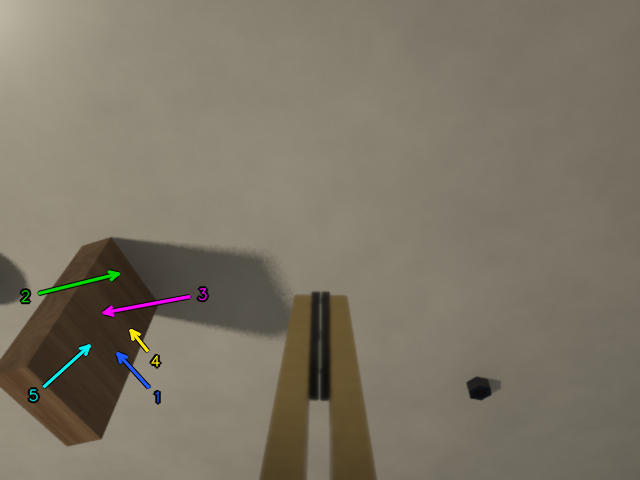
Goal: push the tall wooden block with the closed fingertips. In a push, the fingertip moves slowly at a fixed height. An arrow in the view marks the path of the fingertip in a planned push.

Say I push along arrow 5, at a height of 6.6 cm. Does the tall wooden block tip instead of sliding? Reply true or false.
true
